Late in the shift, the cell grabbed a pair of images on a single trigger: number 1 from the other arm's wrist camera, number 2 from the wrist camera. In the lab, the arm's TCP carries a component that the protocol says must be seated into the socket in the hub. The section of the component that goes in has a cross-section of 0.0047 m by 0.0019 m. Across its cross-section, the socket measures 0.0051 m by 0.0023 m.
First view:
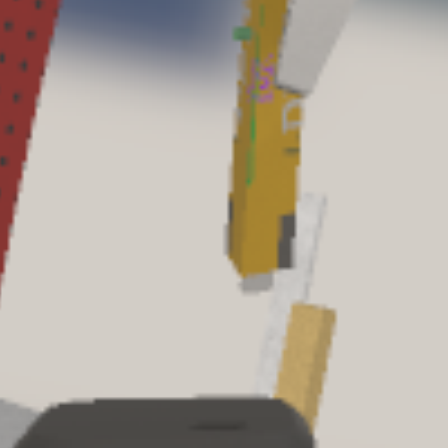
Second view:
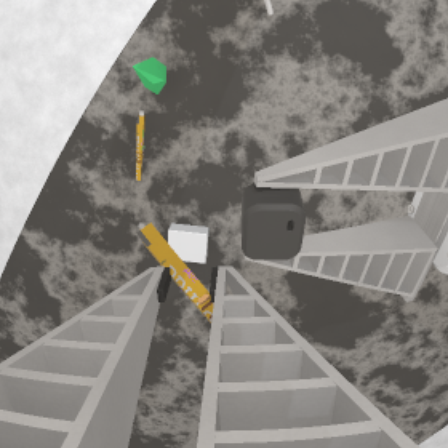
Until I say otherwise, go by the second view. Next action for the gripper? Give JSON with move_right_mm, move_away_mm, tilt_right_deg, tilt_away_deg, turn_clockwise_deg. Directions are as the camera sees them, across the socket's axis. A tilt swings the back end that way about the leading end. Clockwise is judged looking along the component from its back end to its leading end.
{"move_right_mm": 53.9, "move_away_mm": 3.6, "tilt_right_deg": -34, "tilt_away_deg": 5, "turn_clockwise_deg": 20}
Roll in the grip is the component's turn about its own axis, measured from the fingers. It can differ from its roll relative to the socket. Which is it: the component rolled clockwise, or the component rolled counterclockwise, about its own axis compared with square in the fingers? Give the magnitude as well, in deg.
Hard to tell from this view: probably between 3° counterclockwise and 33° counterclockwise. I'd look again from closer, or from another side.
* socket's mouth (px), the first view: (218, 426)
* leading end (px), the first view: (256, 288)
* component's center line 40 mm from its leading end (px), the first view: (275, 24)
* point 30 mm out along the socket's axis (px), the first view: (211, 99)
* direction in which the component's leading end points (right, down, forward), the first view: [-0.08, 0.79, 0.60]
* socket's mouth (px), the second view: (290, 226)
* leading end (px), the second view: (142, 227)
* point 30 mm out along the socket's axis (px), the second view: (301, 284)
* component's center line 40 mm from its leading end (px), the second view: (200, 296)
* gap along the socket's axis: 0.0086 m
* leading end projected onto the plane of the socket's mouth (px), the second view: (146, 212)
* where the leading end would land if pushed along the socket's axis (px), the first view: (258, 350)
